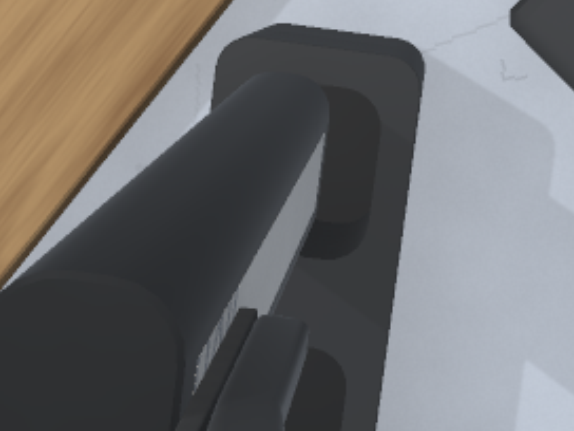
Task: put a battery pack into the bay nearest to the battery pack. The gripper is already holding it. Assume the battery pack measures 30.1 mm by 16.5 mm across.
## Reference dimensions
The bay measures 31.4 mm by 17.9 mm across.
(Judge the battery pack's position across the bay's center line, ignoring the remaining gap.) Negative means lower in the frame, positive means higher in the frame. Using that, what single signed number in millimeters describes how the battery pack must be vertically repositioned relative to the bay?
-4 mm
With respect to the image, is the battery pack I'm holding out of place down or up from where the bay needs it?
up
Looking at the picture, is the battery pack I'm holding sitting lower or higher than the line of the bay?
higher
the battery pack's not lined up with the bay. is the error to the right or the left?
to the left
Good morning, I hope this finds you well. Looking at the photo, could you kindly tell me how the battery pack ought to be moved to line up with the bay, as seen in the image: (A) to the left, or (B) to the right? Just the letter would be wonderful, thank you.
B
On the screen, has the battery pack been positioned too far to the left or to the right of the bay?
It has been positioned too far to the left.
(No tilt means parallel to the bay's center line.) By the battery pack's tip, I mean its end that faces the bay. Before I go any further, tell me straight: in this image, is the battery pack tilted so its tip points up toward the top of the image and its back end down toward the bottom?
Yes
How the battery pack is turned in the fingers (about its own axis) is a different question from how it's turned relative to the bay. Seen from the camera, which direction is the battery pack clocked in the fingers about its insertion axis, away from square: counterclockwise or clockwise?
clockwise
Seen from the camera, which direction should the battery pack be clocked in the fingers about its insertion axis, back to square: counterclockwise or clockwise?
counterclockwise
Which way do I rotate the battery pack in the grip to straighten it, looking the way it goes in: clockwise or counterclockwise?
counterclockwise
